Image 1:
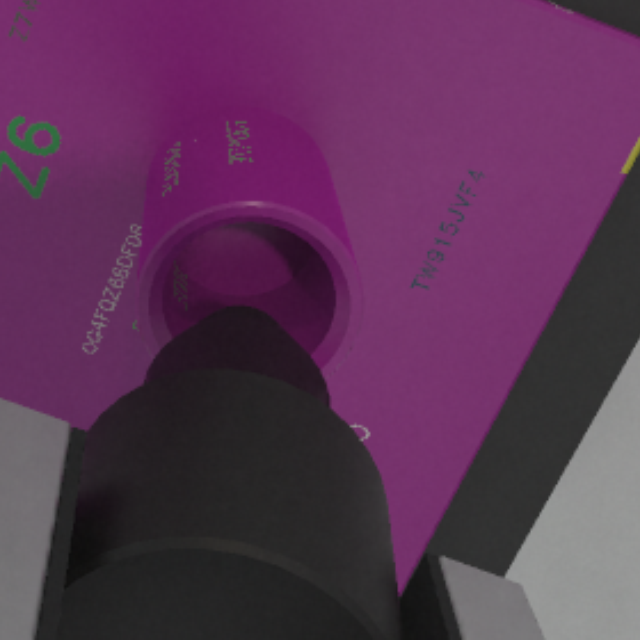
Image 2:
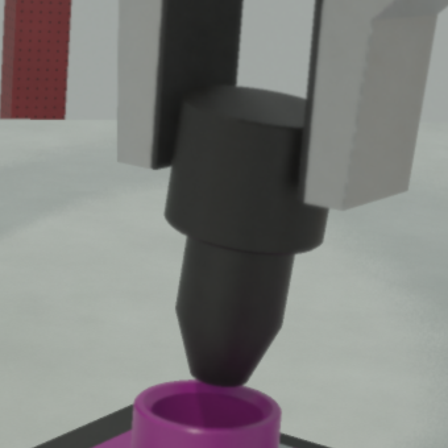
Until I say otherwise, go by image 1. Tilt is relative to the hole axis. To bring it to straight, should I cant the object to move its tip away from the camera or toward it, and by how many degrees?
Tip toward the camera, 3°
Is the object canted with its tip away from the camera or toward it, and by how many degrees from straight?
Tip away from the camera, 3°
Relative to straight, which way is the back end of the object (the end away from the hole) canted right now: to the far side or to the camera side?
Camera side
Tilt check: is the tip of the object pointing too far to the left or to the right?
right
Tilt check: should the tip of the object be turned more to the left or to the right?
left
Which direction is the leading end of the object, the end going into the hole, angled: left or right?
right
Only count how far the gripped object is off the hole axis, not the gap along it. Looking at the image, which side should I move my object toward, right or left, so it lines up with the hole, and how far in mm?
Right, 1.2 mm
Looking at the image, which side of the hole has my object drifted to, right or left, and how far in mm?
Left, 1.2 mm
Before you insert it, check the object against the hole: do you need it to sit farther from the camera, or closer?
Closer
